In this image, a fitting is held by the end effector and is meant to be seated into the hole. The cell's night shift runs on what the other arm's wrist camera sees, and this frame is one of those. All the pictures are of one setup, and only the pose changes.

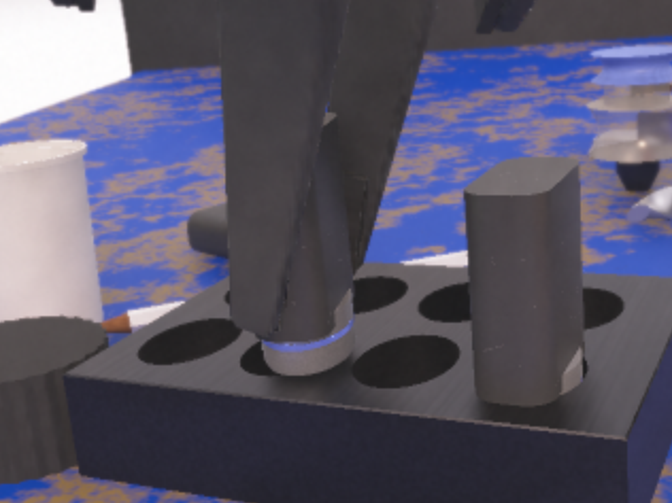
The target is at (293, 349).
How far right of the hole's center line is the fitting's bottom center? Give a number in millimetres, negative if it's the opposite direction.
3.7
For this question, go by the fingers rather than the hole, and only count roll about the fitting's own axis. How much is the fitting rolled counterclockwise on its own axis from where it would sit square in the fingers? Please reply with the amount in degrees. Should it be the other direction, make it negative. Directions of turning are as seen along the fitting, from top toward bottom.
12
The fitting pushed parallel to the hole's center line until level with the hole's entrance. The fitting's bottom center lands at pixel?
(311, 357)
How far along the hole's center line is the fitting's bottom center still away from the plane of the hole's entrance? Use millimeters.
1.5 mm

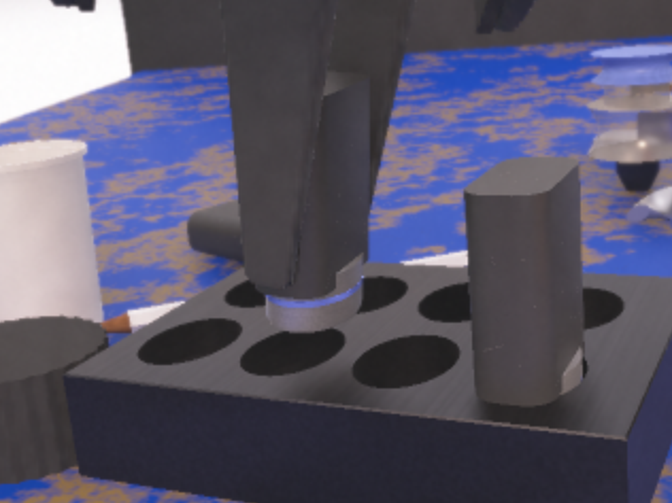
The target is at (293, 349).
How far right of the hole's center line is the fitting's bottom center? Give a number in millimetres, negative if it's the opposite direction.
5.5
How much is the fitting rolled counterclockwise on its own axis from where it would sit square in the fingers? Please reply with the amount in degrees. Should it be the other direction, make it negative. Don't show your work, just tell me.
0
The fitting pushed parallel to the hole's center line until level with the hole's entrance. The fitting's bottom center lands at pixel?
(319, 353)
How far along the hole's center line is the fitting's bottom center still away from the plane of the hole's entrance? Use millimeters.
10.0 mm

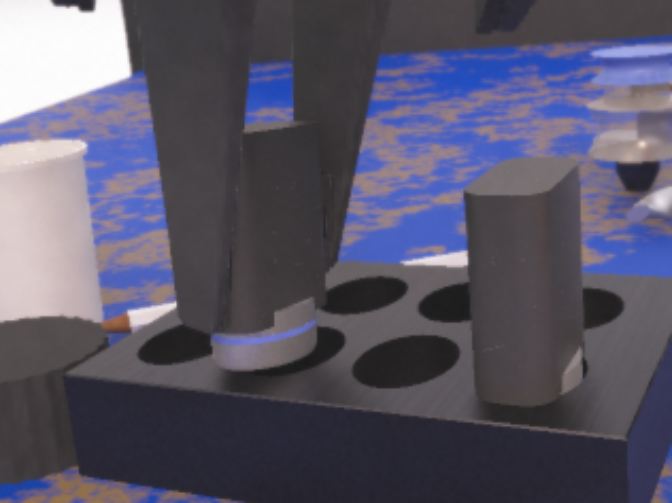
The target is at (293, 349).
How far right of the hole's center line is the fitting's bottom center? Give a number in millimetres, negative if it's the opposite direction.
-6.0
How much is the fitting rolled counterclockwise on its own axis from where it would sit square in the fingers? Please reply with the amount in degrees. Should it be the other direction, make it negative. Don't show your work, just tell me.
0
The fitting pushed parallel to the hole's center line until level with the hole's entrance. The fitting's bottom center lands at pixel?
(267, 359)
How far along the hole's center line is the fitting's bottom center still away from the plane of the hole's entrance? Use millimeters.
1.5 mm

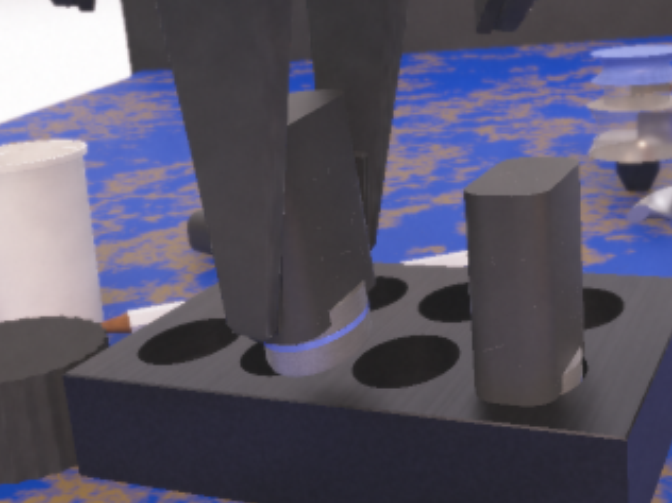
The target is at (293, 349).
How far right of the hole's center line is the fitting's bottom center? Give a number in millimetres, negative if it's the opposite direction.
6.0
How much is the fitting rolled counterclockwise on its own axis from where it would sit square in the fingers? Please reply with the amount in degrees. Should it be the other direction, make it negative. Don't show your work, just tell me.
0
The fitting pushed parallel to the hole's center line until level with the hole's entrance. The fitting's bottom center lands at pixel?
(325, 379)
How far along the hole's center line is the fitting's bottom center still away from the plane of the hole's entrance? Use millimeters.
7.4 mm

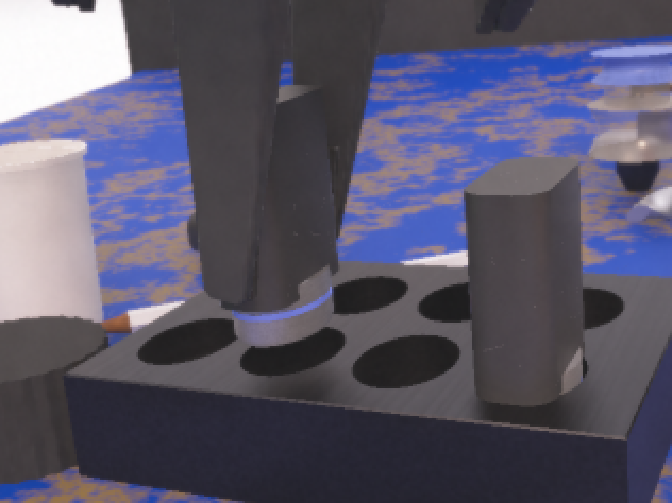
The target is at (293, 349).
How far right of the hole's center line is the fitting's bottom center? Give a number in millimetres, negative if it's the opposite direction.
-1.1
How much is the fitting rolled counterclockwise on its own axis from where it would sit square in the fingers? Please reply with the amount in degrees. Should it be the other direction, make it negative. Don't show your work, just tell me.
0
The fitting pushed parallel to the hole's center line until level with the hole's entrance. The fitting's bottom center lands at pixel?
(289, 358)
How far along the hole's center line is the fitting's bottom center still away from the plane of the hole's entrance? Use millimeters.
8.0 mm

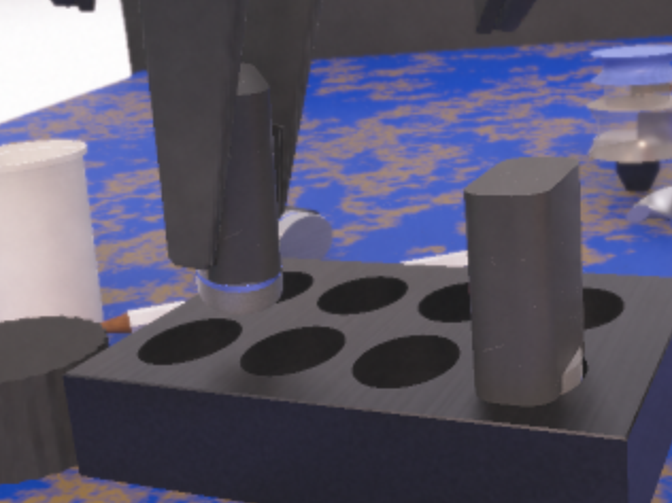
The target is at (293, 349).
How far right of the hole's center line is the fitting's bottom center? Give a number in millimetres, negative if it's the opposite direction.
-10.3
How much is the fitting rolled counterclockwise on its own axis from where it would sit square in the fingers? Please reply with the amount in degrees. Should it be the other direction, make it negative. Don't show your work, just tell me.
29
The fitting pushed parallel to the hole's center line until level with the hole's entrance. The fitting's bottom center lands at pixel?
(246, 337)
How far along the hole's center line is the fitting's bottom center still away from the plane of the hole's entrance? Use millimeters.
11.5 mm

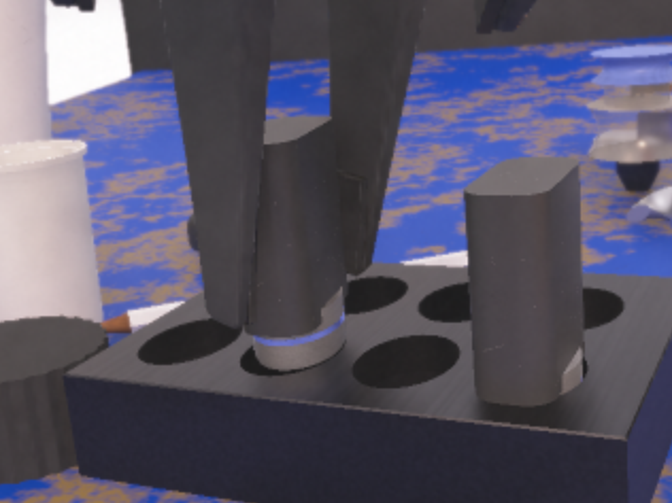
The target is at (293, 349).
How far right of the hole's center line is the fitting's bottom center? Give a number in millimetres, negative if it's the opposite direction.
1.9
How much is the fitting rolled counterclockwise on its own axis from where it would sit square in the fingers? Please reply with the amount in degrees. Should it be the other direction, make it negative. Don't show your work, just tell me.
22
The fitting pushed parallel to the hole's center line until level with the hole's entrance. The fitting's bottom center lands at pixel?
(301, 347)
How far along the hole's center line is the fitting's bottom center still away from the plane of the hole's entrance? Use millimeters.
0.1 mm

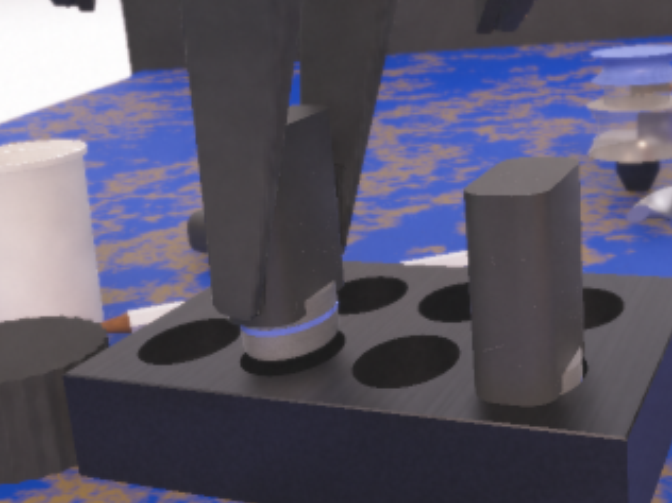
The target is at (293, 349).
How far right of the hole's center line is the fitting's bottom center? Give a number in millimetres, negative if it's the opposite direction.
0.0
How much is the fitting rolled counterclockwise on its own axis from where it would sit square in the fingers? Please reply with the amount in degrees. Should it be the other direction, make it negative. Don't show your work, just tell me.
0
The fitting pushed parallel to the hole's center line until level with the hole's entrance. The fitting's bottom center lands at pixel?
(293, 349)
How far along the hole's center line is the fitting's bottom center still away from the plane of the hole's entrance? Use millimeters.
2.8 mm
